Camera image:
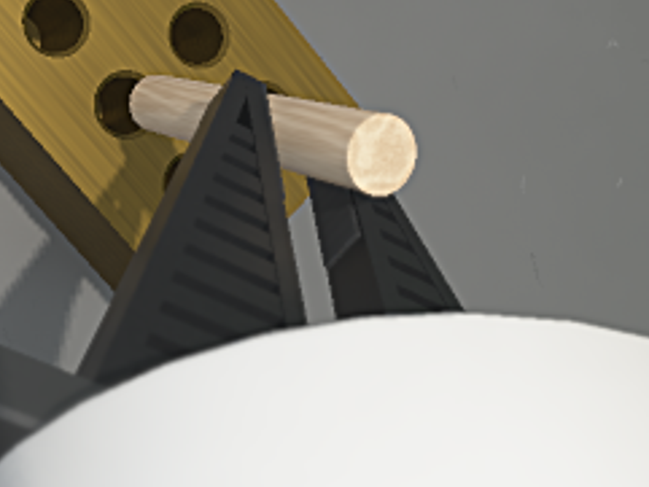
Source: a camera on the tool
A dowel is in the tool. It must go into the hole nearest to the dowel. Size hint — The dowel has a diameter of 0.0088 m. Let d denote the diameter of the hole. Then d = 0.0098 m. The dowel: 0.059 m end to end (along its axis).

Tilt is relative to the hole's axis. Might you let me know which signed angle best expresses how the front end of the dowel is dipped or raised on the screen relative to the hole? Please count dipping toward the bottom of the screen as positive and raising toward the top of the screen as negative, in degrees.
-8.8°

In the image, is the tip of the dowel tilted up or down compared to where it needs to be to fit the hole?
up
